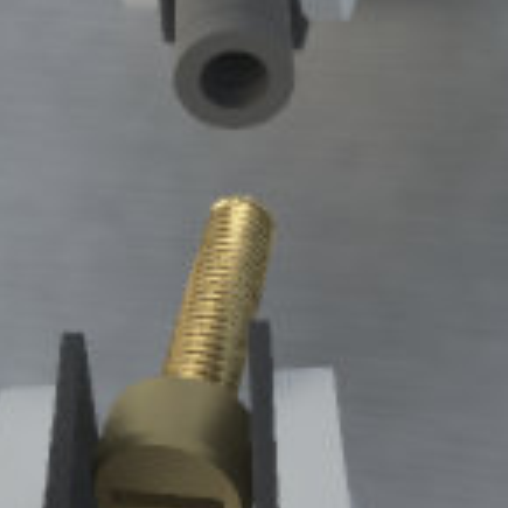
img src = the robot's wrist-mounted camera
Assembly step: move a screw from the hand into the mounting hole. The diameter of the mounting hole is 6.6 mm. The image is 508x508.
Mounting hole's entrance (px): x=234, y=80
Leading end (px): x=242, y=223
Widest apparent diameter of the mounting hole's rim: 71 px
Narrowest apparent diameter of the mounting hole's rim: 58 px
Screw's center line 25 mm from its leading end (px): x=181, y=448
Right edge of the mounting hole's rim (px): x=270, y=79
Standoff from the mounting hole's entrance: 15.8 mm
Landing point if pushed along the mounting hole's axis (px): x=238, y=107
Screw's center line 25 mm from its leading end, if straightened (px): x=251, y=463
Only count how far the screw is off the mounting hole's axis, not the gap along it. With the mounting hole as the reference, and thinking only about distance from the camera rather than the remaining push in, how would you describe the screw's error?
Further from the camera than the target
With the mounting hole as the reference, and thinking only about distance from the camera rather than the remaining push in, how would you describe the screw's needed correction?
Closer to the camera
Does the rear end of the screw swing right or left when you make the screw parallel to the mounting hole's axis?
Right
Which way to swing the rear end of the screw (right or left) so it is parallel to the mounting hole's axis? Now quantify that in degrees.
Right, 11 degrees
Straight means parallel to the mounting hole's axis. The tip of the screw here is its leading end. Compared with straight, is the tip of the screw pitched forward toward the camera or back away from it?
The tip is pitched back away from the camera.
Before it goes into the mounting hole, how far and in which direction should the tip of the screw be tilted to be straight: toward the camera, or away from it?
3° toward the camera
